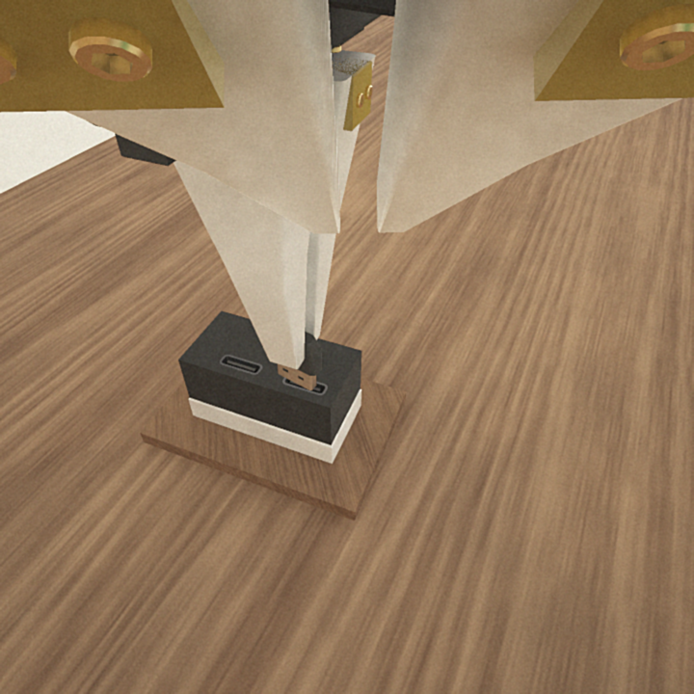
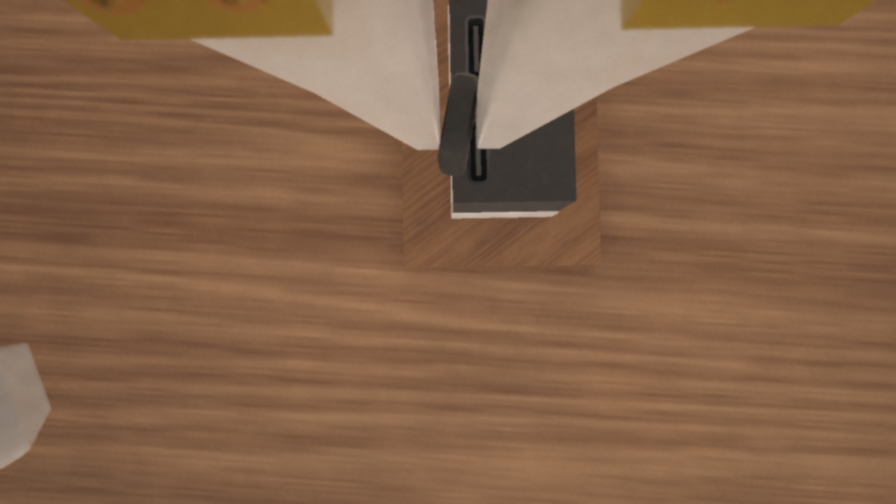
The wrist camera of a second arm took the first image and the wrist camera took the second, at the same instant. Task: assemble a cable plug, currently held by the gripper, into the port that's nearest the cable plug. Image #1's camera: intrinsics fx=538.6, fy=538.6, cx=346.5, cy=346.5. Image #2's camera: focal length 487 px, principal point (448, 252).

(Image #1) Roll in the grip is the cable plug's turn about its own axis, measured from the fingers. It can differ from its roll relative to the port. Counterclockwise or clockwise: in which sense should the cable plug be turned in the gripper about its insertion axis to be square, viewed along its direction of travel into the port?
Counterclockwise

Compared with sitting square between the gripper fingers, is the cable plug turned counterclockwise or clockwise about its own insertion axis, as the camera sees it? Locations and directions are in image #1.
Clockwise

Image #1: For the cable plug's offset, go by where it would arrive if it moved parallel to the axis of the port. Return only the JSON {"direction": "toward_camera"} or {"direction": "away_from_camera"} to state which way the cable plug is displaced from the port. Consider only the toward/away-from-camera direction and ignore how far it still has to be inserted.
{"direction": "toward_camera"}

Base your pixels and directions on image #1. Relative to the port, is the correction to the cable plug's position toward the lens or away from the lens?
Away from the lens

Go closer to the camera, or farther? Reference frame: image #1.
Farther.

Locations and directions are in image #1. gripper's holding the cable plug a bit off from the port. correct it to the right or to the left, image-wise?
to the right

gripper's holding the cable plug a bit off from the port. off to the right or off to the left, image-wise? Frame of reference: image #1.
to the left

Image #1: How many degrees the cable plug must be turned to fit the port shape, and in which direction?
11° counterclockwise

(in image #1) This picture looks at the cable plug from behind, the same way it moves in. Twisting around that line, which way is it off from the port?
Clockwise.
